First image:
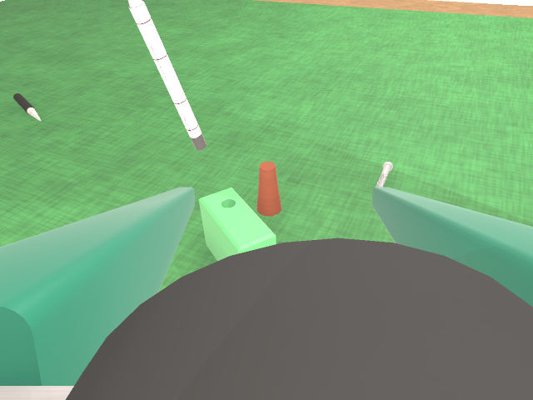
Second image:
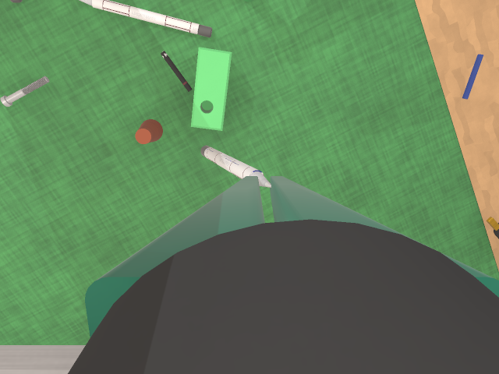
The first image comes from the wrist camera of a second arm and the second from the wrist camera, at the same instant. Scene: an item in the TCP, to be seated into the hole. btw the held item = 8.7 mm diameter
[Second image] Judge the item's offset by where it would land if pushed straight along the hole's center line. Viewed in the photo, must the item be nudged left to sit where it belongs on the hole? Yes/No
No

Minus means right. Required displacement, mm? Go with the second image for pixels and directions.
-1.6 mm

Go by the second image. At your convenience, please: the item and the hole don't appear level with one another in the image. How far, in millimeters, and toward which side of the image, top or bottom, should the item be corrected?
Toward the top, 31.4 mm

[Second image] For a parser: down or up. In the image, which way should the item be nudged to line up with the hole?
up

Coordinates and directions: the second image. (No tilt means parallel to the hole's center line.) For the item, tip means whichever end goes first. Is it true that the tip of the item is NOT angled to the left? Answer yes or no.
no

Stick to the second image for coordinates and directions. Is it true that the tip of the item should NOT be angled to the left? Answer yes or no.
yes

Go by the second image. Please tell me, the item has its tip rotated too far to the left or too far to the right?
Too far to the left.
